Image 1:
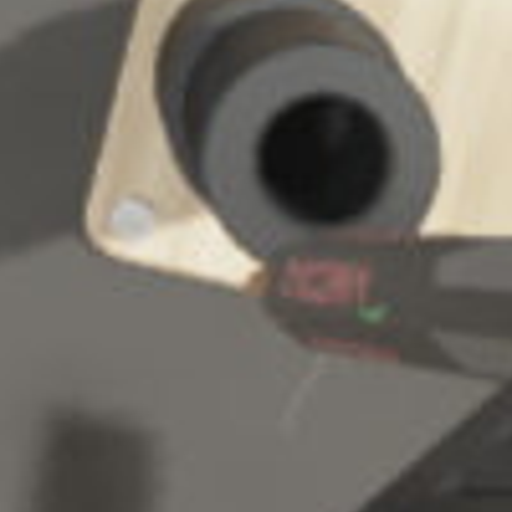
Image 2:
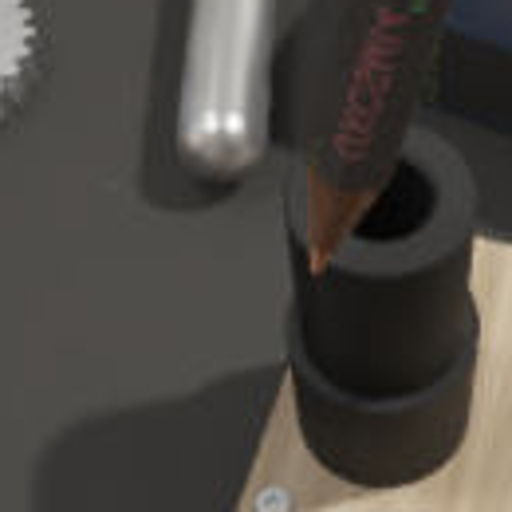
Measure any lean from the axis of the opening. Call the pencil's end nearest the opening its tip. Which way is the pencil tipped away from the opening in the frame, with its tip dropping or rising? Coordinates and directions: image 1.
dropping
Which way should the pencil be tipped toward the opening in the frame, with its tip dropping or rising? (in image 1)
rising
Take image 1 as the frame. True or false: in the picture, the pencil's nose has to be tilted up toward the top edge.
True
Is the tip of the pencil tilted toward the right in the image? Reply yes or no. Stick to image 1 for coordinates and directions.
no
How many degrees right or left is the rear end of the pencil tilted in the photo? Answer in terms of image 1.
15° right.
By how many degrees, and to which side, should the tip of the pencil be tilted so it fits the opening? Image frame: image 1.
15° to the right
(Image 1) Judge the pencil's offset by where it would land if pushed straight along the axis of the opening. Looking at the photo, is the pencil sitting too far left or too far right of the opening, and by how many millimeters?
Too far left, 7.8 mm
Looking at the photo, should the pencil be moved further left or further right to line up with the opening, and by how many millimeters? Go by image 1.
Further right, 7.8 mm
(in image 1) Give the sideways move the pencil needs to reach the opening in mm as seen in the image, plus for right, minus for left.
+7.8 mm
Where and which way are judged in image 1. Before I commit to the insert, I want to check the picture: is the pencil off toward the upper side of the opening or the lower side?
It's off toward the lower side in the picture.
